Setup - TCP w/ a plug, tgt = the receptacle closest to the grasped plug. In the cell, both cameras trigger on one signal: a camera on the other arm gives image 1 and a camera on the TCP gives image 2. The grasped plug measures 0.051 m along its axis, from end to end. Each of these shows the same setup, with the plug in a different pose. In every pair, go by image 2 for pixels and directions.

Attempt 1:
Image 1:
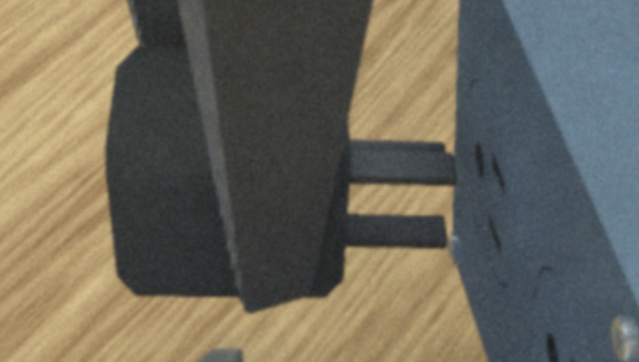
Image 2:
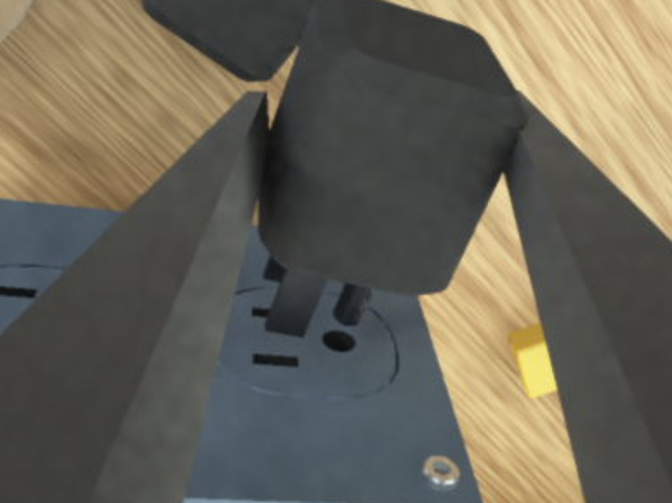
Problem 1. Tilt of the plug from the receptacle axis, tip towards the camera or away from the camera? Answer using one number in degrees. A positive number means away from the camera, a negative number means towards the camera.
+3

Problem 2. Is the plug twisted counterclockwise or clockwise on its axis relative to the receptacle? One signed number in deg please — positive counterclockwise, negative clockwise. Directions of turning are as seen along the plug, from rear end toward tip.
+1

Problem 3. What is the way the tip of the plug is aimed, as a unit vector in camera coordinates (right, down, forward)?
[-0.35, 0.86, 0.37]

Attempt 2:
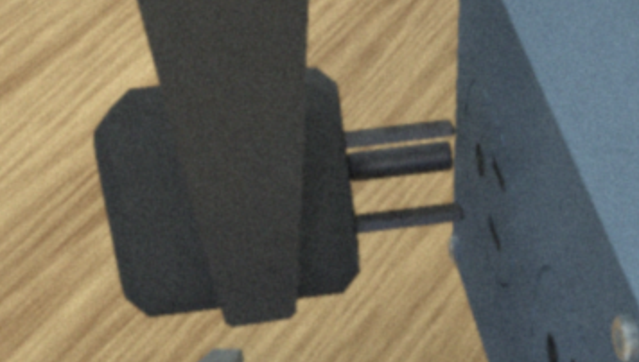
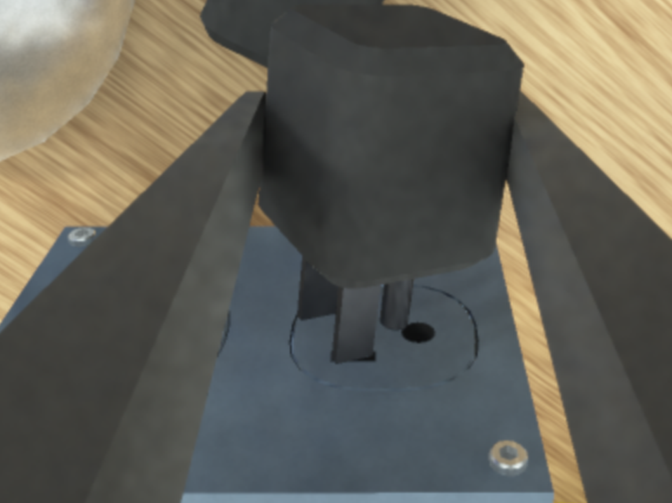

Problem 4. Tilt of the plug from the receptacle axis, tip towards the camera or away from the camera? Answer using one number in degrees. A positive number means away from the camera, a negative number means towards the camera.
-4

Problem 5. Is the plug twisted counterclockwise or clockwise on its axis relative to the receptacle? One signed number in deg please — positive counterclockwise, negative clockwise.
+29

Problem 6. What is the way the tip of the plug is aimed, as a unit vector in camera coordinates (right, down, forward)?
[-0.11, 0.95, 0.29]

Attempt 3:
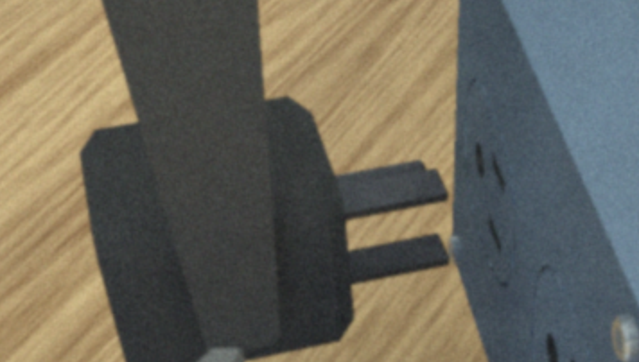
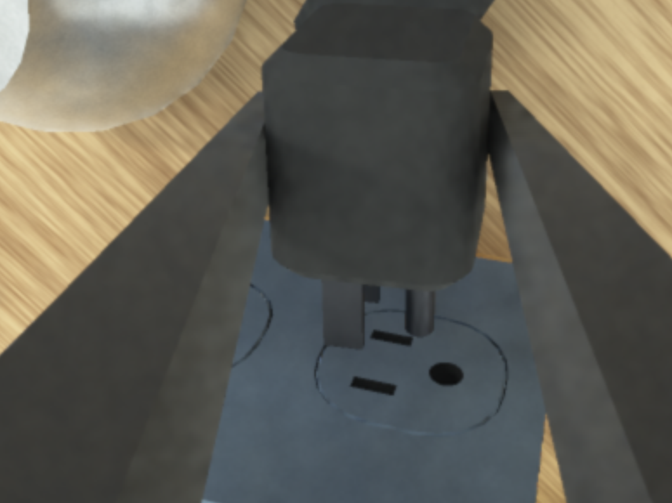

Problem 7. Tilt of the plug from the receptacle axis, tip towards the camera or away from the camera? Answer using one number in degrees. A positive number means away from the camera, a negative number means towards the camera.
-2

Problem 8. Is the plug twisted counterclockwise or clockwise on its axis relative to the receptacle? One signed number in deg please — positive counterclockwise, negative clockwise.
+3

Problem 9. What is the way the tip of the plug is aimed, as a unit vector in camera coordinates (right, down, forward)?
[0.00, 0.93, 0.36]

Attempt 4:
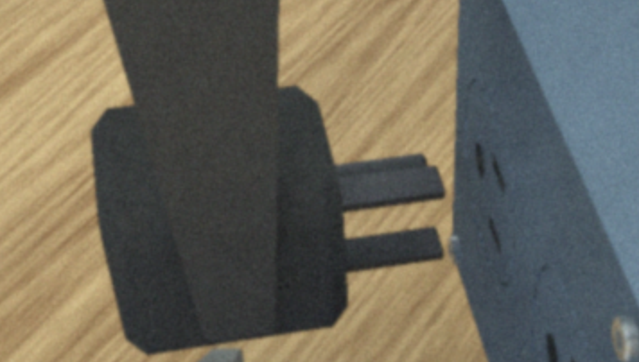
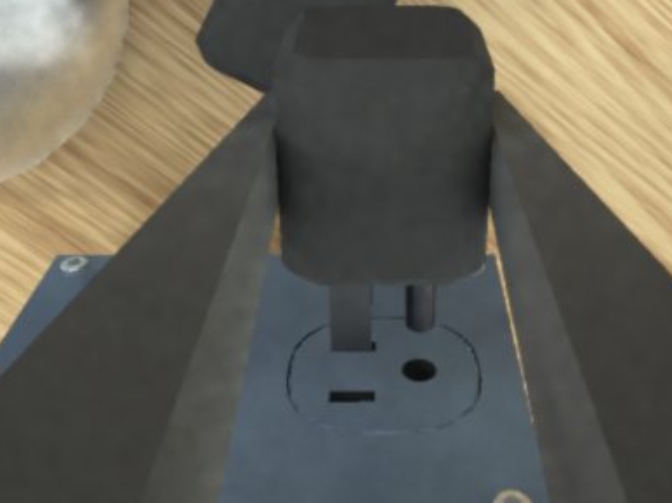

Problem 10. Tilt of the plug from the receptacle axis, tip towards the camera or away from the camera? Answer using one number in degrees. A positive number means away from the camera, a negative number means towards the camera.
0

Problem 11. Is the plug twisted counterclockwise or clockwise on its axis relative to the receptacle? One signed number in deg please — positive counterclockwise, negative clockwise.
0

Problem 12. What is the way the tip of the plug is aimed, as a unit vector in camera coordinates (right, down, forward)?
[0.00, 0.93, 0.36]
